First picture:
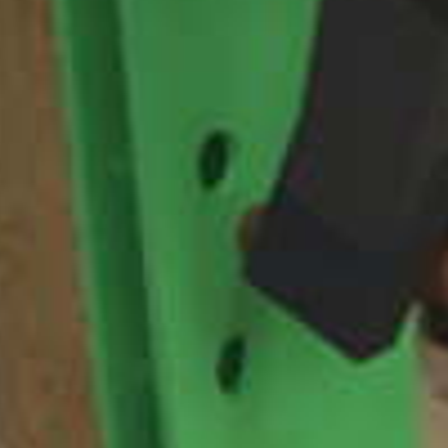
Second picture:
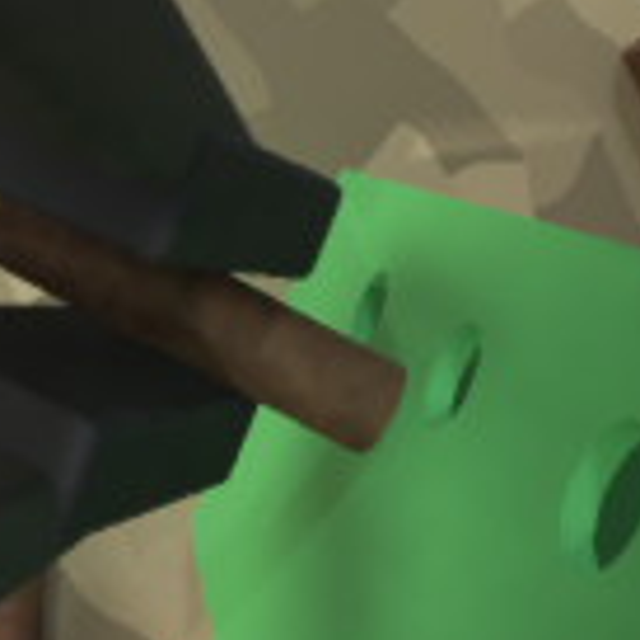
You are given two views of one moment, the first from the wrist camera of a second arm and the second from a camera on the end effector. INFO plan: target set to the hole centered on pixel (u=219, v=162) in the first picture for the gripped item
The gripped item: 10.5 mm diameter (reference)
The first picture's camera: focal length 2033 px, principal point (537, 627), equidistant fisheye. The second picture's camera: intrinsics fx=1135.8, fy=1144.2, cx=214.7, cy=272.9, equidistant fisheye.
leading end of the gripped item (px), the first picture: (259, 232)
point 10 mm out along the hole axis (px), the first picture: (265, 167)
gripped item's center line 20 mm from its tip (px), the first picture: (345, 249)
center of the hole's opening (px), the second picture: (451, 375)
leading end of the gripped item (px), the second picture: (379, 409)
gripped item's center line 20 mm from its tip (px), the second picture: (215, 323)
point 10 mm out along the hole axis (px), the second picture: (358, 337)
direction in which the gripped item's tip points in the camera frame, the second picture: [0.87, 0.46, 0.15]
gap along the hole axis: 0.7 mm
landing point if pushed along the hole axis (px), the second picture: (384, 411)
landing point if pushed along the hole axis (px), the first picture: (256, 232)
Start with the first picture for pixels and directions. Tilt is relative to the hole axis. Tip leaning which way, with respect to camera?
Away from the camera.
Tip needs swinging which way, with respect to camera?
Toward the camera.
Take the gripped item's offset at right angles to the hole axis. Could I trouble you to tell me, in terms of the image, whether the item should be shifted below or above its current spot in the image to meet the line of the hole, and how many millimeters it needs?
Above, 10.7 mm
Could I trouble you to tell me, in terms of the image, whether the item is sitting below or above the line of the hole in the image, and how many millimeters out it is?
Below, 10.7 mm
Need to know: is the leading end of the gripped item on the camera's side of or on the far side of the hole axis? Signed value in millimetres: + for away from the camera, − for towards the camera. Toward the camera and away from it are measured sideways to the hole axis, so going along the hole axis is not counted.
11.5
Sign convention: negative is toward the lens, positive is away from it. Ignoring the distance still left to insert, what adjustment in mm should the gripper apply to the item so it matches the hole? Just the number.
-11.5
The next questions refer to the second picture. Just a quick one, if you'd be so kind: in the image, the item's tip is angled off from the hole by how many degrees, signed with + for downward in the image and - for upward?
+5.8°
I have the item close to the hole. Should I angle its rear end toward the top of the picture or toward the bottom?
Bottom
